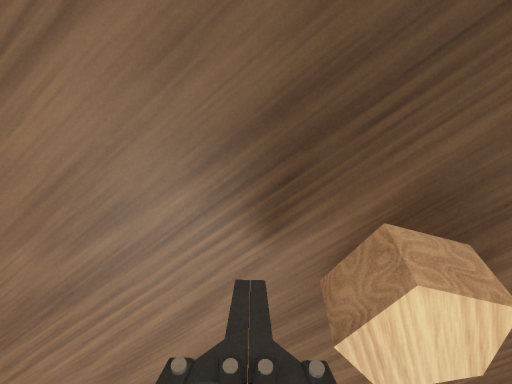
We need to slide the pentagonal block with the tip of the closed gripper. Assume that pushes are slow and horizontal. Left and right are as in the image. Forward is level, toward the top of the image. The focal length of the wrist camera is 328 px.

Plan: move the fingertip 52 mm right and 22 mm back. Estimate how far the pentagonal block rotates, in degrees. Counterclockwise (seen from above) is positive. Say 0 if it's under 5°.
19
